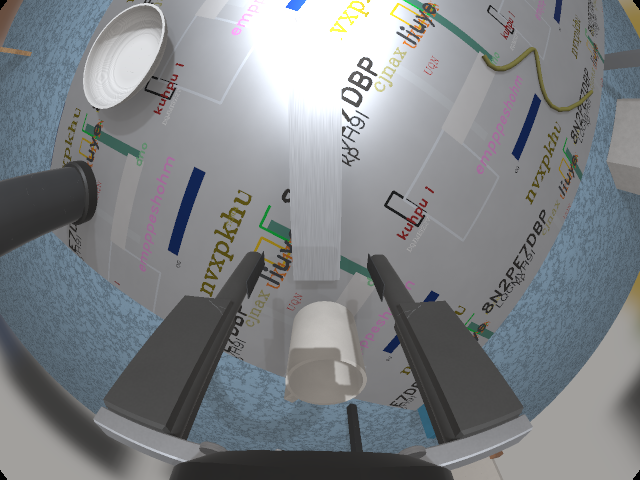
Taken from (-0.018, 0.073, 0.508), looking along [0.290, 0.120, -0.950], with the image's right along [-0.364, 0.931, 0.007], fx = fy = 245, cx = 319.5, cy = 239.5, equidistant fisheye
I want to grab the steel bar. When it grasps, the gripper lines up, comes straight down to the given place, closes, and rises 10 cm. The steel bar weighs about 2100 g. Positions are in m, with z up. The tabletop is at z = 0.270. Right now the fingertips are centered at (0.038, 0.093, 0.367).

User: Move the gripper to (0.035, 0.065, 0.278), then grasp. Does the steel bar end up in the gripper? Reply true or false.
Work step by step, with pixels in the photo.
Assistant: Open fingertips: (258, 211) and (324, 212)
Their height above the table: 0.008 m
Way in: a finger hits the steel bar at (326, 211).
Answer: false

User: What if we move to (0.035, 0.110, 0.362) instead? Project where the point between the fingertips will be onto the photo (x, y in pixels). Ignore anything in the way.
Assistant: (342, 261)

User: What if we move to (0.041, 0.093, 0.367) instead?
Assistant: (314, 263)
